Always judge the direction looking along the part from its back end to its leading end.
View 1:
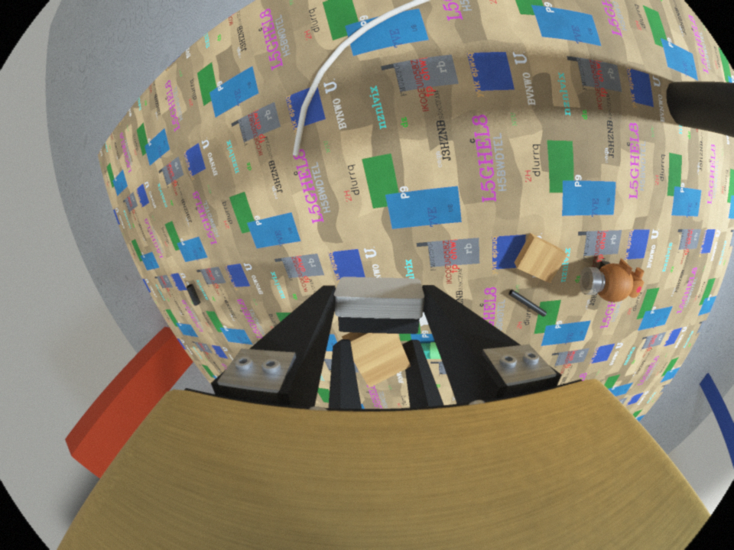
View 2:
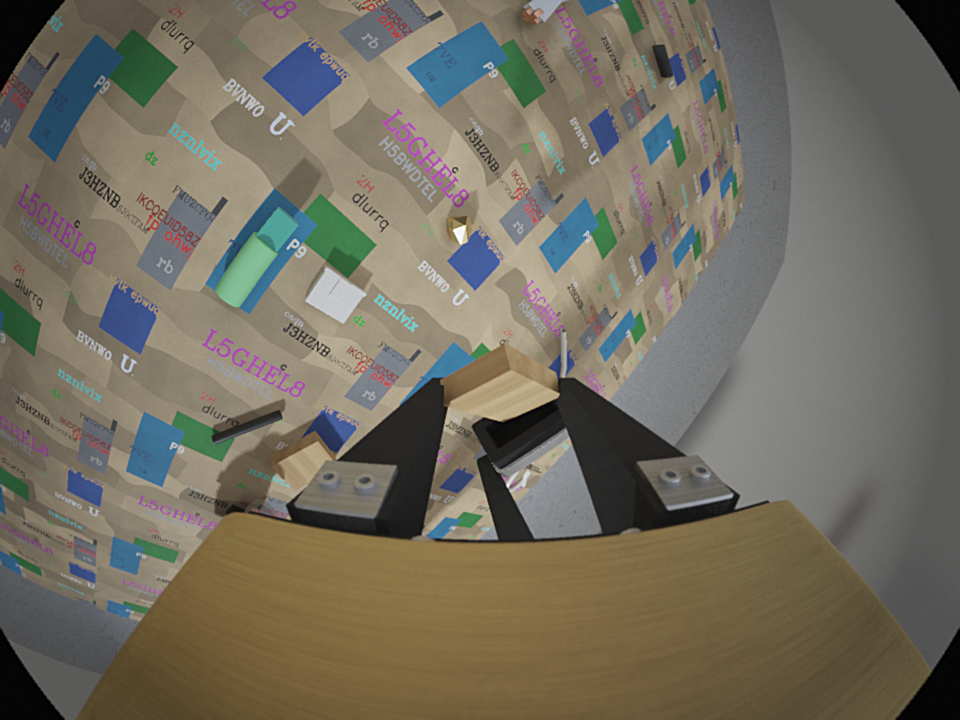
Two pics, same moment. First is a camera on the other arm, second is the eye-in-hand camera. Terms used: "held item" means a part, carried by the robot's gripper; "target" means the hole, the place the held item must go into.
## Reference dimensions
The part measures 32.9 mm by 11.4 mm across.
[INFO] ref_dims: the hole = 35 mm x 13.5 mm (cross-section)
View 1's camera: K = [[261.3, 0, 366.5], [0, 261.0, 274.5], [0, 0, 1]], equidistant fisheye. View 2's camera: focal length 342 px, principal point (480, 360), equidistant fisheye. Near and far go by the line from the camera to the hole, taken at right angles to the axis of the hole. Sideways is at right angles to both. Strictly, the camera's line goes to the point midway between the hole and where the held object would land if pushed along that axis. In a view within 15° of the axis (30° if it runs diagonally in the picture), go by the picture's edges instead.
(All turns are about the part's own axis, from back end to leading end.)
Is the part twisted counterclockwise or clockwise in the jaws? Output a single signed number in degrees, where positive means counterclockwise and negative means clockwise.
14
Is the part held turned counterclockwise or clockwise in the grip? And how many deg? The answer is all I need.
counterclockwise, 14 degrees
